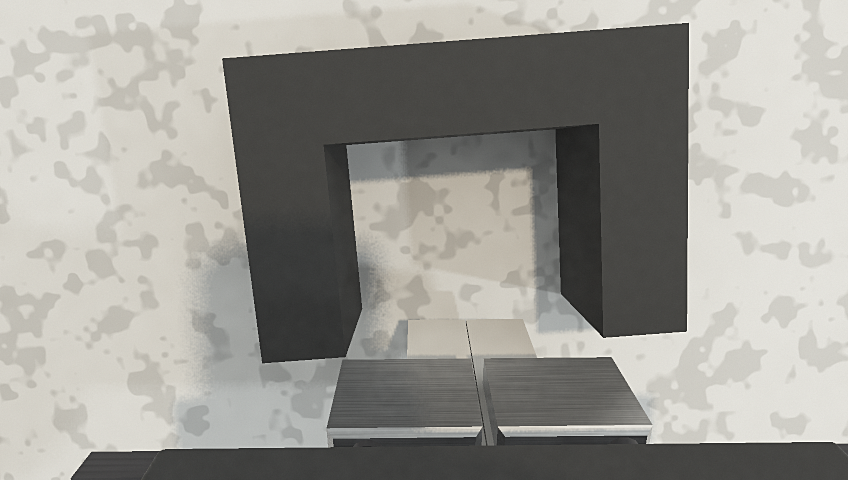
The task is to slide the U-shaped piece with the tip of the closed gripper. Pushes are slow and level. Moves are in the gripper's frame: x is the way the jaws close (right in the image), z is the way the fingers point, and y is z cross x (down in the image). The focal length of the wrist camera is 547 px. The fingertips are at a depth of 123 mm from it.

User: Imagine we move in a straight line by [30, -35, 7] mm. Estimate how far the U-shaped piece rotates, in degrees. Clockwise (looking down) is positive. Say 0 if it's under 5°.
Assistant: -28
